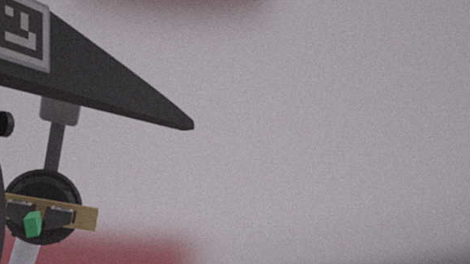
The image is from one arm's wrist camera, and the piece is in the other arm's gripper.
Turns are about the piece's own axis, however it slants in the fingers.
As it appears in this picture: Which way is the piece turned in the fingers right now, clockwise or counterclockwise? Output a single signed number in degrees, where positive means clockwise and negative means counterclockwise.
-19
